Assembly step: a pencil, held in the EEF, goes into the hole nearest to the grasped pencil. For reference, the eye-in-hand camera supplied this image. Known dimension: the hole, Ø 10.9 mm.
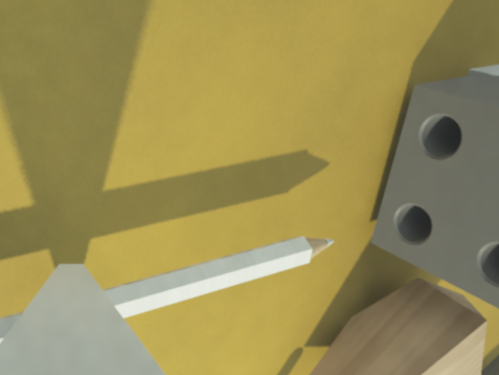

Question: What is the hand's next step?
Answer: Move the pencil 1.7 mm toward the bottom of the picture. Then slide it straight in.
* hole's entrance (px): (412, 224)
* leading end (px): (332, 240)
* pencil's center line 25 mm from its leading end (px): (259, 261)
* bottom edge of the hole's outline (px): (418, 242)
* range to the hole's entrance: 20.2 cm
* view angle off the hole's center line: 39°
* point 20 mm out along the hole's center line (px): (362, 238)
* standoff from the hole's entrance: 30.2 mm
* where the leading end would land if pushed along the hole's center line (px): (409, 218)
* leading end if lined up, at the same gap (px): (335, 246)
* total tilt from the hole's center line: 0°
